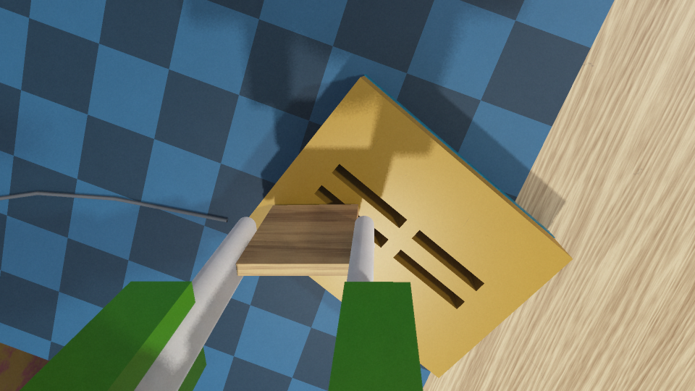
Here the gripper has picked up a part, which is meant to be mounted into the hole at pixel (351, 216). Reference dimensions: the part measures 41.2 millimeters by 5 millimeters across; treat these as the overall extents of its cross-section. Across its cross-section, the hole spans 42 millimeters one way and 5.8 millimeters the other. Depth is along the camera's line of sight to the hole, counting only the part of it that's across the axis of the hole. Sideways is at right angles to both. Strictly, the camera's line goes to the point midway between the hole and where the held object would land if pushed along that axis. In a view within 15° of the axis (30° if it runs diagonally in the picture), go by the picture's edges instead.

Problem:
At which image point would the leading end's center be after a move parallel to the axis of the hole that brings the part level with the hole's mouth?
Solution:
(316, 208)
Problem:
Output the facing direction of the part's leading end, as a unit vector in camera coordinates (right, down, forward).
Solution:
[0.07, -0.34, 0.94]
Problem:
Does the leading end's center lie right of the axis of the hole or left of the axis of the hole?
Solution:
left
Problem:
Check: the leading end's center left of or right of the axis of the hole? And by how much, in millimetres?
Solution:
left, 17.3 mm
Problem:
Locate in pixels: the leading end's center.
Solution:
(315, 209)
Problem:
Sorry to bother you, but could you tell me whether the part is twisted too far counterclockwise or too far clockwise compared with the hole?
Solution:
Counterclockwise
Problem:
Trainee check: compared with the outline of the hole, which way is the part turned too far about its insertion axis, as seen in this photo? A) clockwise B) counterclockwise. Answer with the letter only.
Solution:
B
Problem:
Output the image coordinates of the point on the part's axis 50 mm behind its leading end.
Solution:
(297, 258)
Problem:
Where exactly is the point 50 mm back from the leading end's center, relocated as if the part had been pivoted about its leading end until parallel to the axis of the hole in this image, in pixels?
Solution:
(292, 251)
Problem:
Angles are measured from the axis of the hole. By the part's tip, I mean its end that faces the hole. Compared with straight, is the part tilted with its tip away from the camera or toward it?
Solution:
It's tilted with its tip toward the camera.
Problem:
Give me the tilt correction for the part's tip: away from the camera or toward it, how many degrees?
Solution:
Away from the camera, 2°
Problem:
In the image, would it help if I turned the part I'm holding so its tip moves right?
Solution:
Yes
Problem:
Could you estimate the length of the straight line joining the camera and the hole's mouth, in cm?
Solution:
21.6 cm
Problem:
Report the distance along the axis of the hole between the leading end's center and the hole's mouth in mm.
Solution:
2.0 mm
